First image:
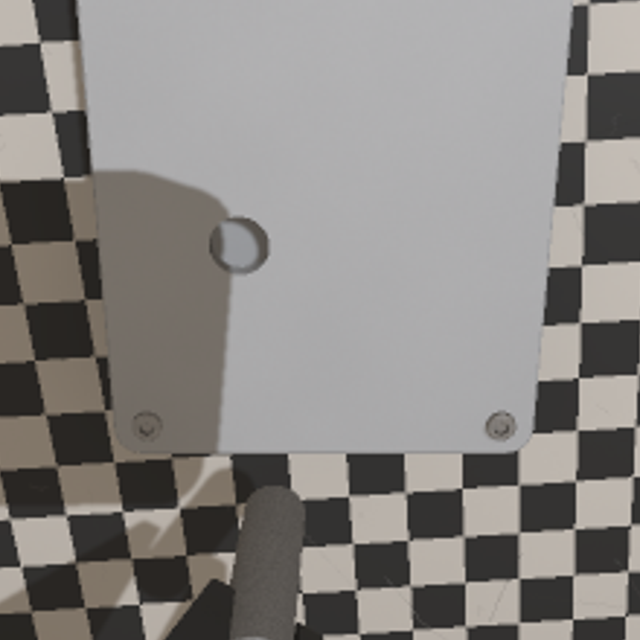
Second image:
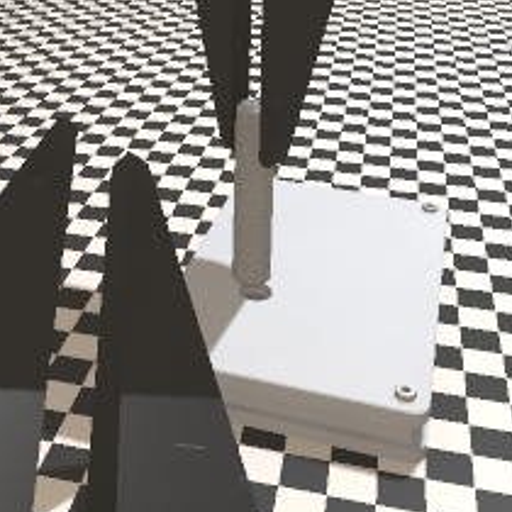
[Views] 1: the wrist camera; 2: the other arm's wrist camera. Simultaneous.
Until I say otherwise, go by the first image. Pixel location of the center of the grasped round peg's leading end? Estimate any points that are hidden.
(275, 508)
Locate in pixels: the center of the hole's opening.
(239, 246)
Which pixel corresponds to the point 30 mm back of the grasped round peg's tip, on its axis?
(259, 619)
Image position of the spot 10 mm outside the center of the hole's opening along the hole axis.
(235, 268)
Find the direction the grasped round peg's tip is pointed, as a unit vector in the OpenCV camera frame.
[0.01, -0.37, 0.93]
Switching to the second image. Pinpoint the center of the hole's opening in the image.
(255, 291)
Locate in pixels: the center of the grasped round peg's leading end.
(250, 281)
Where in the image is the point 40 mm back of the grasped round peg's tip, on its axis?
(255, 111)
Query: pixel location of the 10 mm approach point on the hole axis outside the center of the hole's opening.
(256, 257)
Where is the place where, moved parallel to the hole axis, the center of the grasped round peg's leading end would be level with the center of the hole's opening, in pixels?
(247, 367)
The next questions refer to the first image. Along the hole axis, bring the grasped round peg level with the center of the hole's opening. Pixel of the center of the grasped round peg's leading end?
(280, 436)
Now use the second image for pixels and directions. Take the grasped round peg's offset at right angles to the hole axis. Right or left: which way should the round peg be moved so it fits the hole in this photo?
right
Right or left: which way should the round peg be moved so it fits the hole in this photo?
right
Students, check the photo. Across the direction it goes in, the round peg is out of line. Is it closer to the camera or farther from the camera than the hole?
Closer
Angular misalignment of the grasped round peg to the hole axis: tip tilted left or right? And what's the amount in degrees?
right, 1 degree
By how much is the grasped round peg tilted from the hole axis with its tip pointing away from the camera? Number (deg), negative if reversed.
-5
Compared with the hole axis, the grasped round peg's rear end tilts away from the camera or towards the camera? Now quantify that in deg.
away, 5 degrees
